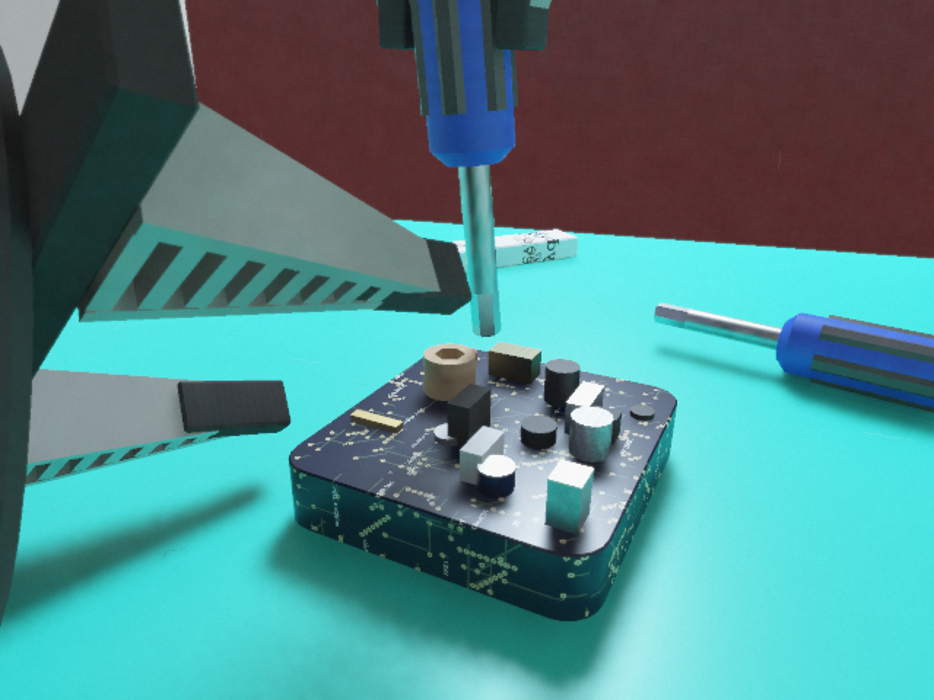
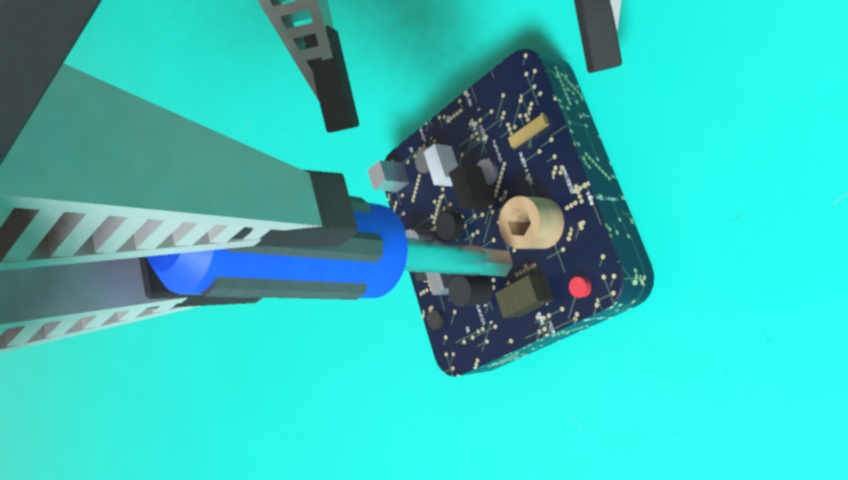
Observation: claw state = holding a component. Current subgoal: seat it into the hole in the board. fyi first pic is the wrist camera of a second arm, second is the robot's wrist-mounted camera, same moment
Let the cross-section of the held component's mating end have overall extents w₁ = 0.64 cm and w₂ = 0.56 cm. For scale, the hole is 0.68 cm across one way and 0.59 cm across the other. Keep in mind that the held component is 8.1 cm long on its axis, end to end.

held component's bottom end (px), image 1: x=487, y=332
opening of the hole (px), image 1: x=449, y=353
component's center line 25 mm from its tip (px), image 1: x=478, y=221
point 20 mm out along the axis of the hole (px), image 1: x=449, y=265
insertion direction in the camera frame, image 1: [-0.01, 0.92, 0.39]
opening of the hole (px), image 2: x=518, y=222
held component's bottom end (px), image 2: x=502, y=262
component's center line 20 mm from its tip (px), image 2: x=443, y=257
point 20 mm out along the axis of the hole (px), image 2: x=456, y=219
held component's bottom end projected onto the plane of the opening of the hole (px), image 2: x=512, y=262
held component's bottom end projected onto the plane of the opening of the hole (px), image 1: x=486, y=346
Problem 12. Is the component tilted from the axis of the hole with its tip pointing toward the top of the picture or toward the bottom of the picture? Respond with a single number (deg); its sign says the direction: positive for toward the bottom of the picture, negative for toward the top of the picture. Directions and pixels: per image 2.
4
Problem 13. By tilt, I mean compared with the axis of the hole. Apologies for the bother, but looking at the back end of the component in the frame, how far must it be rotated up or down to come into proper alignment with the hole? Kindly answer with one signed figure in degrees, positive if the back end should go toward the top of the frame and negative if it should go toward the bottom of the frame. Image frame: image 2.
-4°
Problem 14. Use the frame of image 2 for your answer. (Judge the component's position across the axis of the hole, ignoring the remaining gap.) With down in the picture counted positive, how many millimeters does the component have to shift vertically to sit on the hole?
-9.0 mm
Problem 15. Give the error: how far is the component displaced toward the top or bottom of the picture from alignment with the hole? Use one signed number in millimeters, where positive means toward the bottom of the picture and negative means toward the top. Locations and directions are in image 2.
+9.0 mm
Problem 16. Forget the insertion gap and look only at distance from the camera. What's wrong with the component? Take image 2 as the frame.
Too far from the camera.
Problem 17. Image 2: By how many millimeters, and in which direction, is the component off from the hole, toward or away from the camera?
1.7 mm away from the camera
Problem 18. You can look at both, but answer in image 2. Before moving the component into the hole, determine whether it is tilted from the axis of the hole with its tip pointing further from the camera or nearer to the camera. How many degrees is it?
further, 4°
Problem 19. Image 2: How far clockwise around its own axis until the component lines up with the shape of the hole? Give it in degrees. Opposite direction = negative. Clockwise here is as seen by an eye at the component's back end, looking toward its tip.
-1
